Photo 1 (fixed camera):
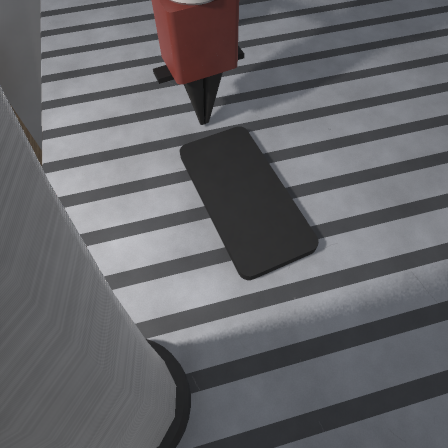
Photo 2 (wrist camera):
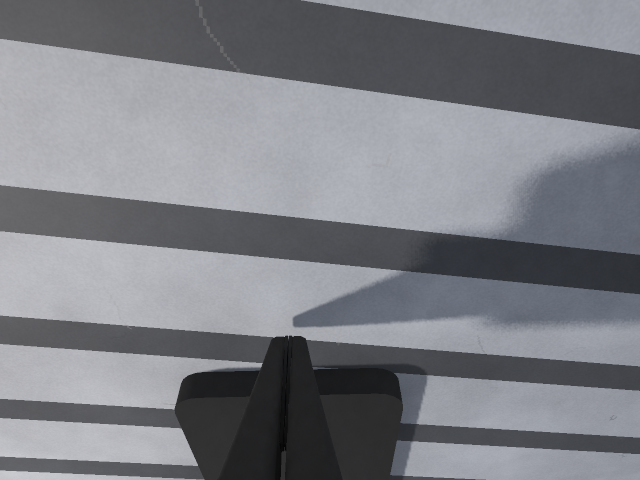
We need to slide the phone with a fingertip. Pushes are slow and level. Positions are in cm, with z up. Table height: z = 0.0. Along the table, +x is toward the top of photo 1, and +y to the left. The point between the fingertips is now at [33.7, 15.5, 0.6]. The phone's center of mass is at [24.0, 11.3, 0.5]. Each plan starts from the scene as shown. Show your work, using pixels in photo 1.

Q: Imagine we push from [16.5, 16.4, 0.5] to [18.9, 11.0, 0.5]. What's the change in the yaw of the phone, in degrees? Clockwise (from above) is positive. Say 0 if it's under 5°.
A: Center of mass: [243, 194]
Path: [188, 265] to [248, 240]
Looking along the push, its line passes 4.8 cm right of the center of mass.
Pushing on the right turns it counterclockwise.
Answer: -14

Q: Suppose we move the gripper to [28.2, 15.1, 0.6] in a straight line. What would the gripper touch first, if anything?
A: Path of the gripper's tip: [204, 123] to [206, 161]
Height above the table: 0.6 cm to 0.6 cm
After 2.2 cm, a finger hits the phone at [202, 138].
Answer: The phone
